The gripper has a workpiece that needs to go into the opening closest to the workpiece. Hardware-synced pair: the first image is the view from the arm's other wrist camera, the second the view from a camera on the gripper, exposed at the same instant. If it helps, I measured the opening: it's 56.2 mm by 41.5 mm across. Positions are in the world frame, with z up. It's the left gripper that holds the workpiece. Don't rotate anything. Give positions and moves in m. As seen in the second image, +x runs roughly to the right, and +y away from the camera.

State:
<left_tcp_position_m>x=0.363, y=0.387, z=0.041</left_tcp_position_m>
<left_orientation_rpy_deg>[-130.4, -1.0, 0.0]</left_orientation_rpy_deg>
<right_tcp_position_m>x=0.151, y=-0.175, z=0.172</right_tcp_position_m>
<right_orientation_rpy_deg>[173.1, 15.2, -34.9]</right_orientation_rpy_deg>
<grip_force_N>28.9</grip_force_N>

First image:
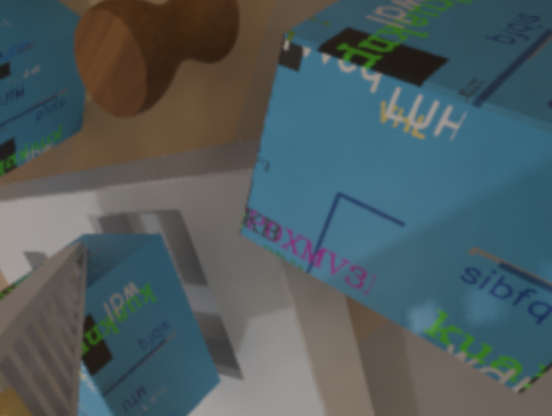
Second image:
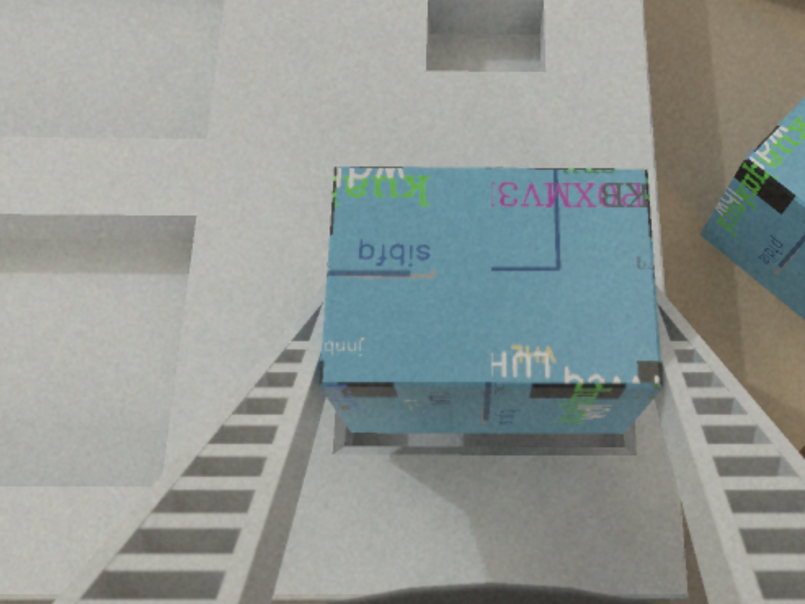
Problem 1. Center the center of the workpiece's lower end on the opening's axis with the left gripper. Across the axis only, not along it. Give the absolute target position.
x=0.363, y=0.388, z=0.041
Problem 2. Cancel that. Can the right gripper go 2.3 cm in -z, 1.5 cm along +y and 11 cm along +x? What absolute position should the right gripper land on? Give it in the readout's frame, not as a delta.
x=0.261, y=-0.160, z=0.149
